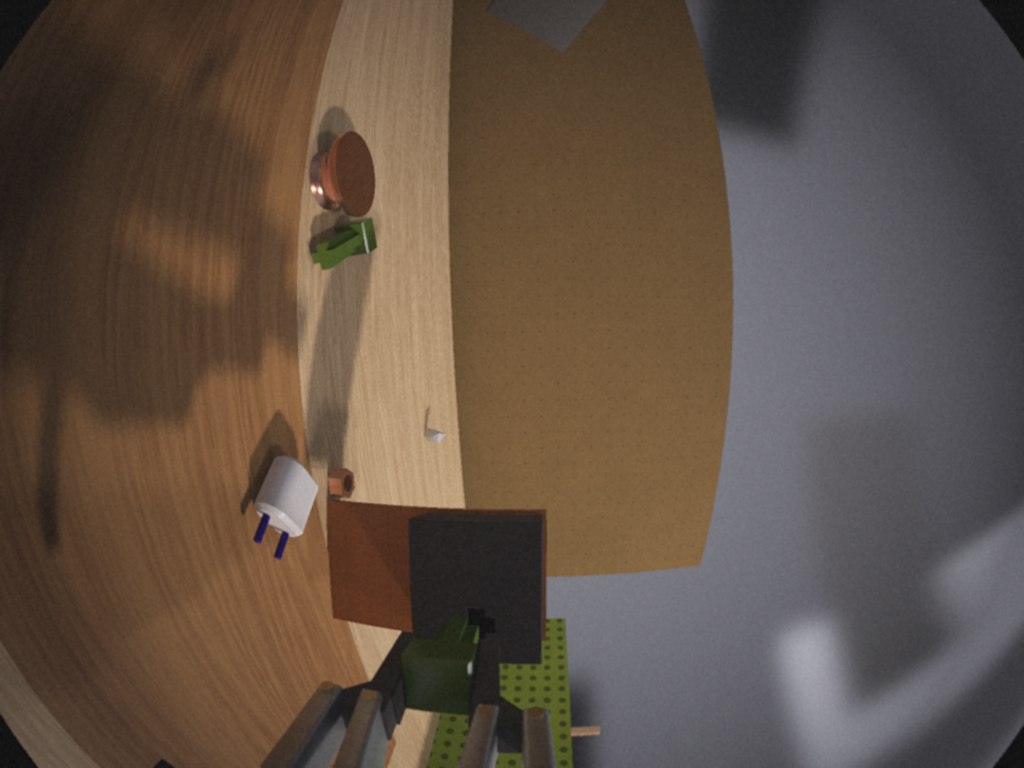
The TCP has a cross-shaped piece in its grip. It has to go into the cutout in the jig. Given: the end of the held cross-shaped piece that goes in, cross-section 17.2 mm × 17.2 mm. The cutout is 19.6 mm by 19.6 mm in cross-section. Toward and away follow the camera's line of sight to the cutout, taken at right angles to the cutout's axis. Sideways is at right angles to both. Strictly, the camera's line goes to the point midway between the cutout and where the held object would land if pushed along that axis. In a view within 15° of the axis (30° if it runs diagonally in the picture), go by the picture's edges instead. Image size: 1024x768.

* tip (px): [460, 630]
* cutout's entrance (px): [476, 625]
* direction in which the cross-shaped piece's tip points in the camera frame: [0.01, 0.26, 0.97]
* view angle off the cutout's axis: 25 degrees
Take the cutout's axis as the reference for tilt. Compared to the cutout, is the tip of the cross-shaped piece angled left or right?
Left.
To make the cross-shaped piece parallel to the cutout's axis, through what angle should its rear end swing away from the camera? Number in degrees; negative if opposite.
4
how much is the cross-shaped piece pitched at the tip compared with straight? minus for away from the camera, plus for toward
-4°
